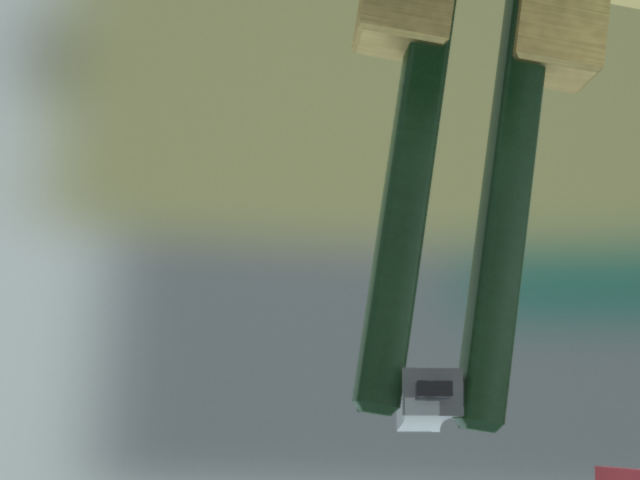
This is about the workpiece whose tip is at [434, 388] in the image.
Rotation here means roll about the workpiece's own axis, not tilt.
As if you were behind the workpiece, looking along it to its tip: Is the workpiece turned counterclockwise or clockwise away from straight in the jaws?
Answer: Clockwise
